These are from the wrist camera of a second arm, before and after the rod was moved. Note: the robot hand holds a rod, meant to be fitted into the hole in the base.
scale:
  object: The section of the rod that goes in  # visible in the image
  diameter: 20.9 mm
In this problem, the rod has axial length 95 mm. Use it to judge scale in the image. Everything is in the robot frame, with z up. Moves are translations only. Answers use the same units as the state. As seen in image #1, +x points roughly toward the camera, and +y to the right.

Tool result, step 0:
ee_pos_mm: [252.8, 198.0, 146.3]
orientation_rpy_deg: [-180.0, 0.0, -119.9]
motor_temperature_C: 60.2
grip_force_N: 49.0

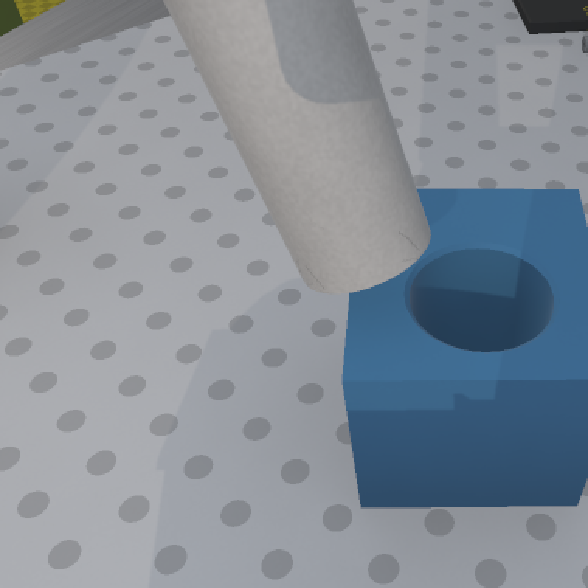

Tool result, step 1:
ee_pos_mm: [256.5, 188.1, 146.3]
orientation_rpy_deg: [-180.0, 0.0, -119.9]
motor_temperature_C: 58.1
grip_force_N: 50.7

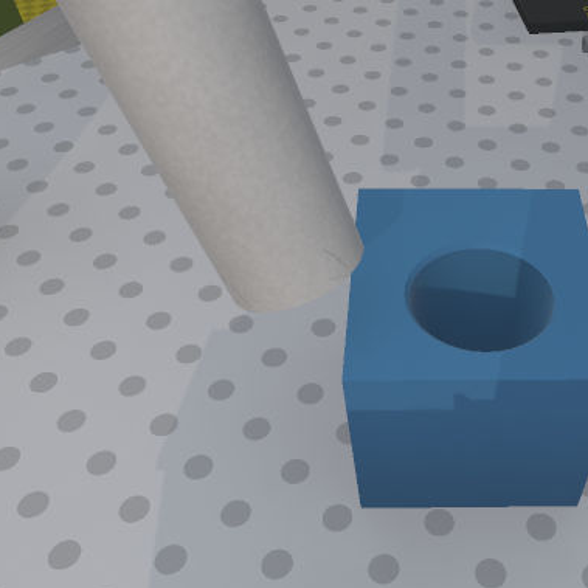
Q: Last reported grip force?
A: 50.7 N

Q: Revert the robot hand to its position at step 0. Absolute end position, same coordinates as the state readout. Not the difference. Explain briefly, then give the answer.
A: Now at [256.5, 188.1, 146.3]
Move by [-3.7, 9.9, 0.0]
x: 256.5 - 3.7 = 252.8
y: 188.1 + 9.9 = 198.0
z: 146.3 + 0.0 = 146.3
Final answer: [252.8, 198.0, 146.3]
